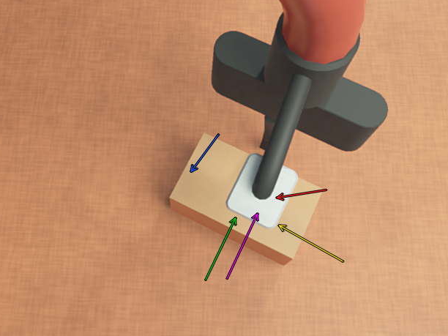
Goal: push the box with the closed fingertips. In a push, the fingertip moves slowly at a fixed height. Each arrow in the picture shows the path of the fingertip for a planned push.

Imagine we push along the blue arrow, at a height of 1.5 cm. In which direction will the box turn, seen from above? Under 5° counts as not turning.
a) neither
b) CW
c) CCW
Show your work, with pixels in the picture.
The push goes from (218, 134) to (191, 171).
In the picture, it goes mostly down.
The center of mass is at (244, 199).
The push's line passes left of the center of mass.
Pushing down, left of the center of mass, turns it counterclockwise.
Answer: c
